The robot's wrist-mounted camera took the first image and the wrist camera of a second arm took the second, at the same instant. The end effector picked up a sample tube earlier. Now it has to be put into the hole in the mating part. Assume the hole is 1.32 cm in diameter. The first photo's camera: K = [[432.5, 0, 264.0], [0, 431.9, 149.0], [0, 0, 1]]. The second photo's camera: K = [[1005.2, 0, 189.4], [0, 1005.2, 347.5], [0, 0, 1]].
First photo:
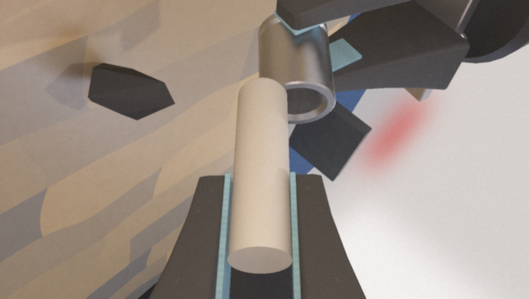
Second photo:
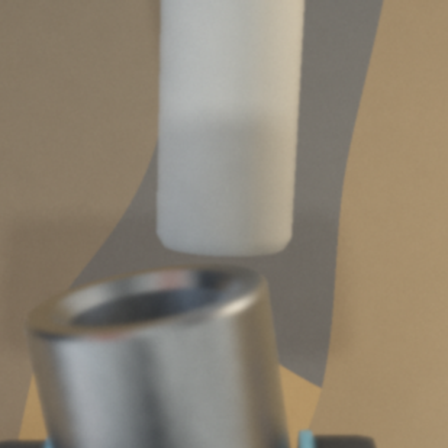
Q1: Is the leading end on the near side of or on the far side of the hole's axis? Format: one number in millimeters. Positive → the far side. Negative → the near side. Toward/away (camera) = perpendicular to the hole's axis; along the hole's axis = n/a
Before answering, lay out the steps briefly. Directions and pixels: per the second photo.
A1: The second photo: leading end at (223, 245), hole at (144, 296)
The first photo: leading end at (262, 93), hole at (297, 105)
Let g be the gap along the axis, d the offset away from the second photo's camera, and s the offset to the right in the second photo
s ≈ 7.4 mm
In the second photo it looks 3.3 mm out along the axis: 0.97 g + 0.25 d - 0.01 s = 3.3
In the first photo it looks -8.4 mm across the axis (right is positive): -1.0 d + 0.09 s = -8.4
Solving: g = 1.1 mm, d = 9.1 mm
So: 9.1

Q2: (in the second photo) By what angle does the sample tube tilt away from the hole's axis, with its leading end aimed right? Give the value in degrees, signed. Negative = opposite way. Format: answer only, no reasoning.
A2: -11

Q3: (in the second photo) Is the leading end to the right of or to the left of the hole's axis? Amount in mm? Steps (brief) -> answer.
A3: Leading end at (223, 245), hole at (144, 296)
Gap along the axis ≈ 1.2 mm
Pushed straight in, it lands at (225, 257)
Its miss has a component of 86.1 px right
Scale that way ≈ 11.62 px/mm
Offset = 86.1 / 11.62 = 7.4 mm
So: right, 7.4 mm

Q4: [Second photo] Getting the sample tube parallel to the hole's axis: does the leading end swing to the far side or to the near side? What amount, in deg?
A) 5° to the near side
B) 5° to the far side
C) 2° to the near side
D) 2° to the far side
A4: D
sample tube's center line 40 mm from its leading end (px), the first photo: (260, 241)
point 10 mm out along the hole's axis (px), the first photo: (299, 138)
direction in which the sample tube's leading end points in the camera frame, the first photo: [0.01, -0.79, 0.62]
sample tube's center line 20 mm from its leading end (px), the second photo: (232, 11)
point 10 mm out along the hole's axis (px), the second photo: (122, 175)
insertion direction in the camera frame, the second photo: [0.16, 0.94, 0.30]
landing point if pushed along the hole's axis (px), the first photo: (262, 90)

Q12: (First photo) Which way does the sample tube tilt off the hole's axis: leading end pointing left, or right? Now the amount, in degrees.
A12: right, 1°
